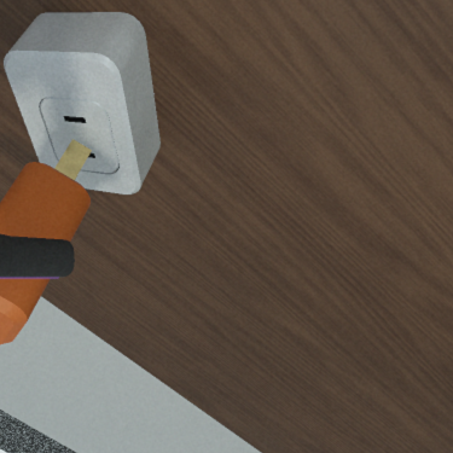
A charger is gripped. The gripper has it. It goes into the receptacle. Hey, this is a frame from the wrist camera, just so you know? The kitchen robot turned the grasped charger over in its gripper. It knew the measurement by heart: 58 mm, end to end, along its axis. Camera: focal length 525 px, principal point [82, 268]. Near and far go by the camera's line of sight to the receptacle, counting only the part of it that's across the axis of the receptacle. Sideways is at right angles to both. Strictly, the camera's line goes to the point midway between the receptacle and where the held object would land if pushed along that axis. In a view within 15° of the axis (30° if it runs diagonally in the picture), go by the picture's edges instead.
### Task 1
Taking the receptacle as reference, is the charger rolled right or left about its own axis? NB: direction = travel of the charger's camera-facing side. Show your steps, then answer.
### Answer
Across its tip, its midline runs from [65, 152] to [84, 163]
Matched to the receptacle, that would run from [65, 157] to [84, 159]
So it's rolled about 34° right
=> Right
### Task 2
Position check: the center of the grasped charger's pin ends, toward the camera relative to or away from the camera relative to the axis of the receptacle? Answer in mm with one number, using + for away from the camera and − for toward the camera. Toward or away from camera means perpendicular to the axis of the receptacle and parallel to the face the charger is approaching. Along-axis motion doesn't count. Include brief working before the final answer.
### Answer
Tip at [75, 158], receptacle at [79, 137]
Gap along the axis ≈ 1.6 mm
Pushed straight in, it lands at [77, 154]
Its miss has a component of 15.6 px away from the camera
Scale that way ≈ 2.27 px/mm
Offset = 15.6 / 2.27 = 6.9 mm
=> 6.9
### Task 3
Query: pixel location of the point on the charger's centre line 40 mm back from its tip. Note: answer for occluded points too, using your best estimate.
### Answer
[13, 261]
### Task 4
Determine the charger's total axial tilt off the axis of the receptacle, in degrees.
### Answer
1 degree
